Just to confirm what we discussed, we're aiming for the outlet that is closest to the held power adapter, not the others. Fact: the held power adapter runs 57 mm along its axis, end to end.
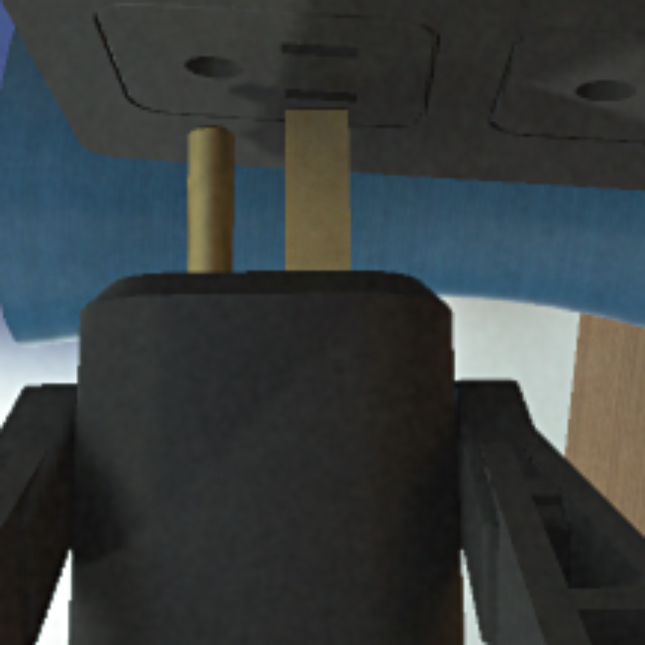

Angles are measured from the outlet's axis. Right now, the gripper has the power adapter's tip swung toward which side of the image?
Left
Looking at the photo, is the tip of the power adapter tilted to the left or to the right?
To the left.
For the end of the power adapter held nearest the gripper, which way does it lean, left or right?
right
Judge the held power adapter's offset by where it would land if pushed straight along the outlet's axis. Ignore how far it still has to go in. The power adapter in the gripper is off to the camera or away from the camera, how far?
Away from the camera, 3.6 mm.
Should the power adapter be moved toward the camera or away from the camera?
toward the camera
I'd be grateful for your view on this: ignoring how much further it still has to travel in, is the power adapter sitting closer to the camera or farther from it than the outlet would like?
farther
